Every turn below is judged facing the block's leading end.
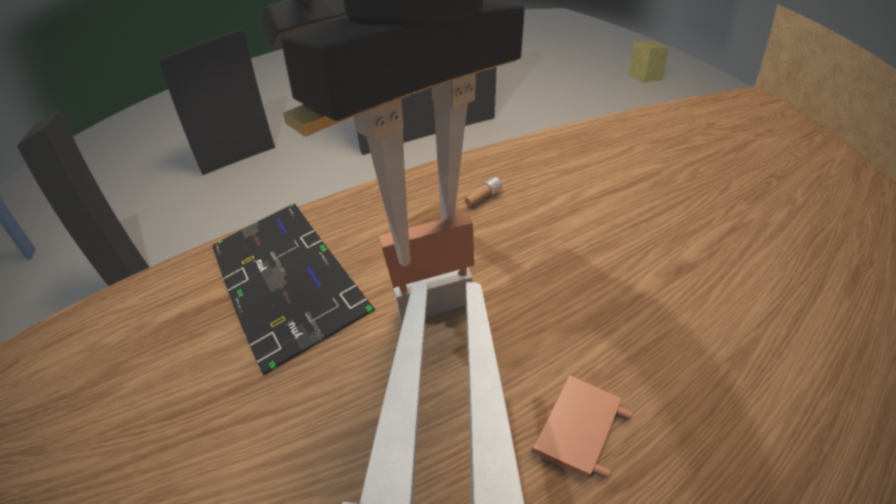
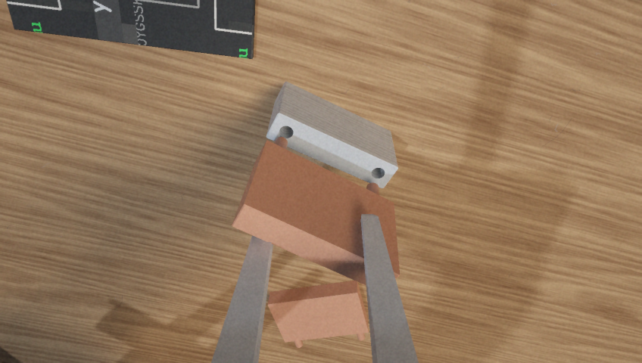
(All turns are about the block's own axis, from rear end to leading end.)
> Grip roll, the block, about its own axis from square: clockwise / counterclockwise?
counterclockwise
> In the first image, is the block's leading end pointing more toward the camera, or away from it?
away
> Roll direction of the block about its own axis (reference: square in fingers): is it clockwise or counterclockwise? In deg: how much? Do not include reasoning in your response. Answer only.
27° counterclockwise
